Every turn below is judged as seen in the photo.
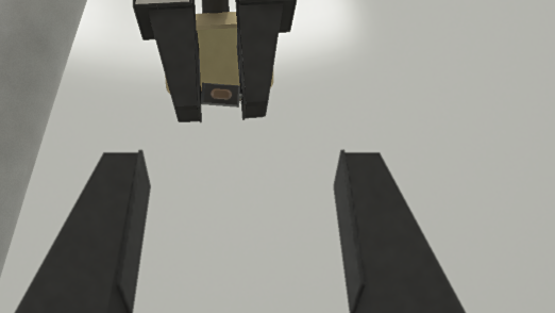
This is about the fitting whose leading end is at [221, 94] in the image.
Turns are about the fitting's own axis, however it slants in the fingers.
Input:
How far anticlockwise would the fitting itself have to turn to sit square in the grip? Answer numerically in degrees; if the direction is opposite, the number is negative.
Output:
8

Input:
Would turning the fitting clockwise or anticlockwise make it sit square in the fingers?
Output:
anticlockwise
